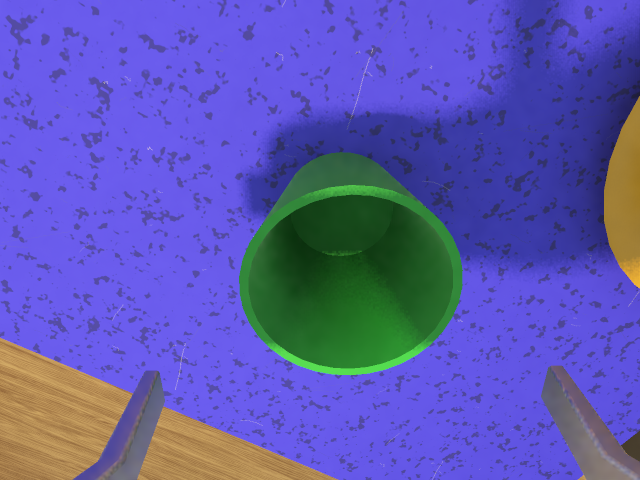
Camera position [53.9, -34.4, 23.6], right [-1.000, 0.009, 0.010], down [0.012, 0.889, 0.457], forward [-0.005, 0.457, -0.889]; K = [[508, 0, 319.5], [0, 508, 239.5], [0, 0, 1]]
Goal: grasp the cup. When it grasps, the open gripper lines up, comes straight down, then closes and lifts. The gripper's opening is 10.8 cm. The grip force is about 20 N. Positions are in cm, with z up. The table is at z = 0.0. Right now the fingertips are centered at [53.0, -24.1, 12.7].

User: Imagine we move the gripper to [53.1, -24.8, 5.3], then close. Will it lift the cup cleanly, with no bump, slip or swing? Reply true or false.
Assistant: true

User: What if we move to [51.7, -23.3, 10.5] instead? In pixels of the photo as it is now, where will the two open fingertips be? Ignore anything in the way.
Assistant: [222, 358] and [551, 354]

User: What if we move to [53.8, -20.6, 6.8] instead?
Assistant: [192, 350] and [450, 347]
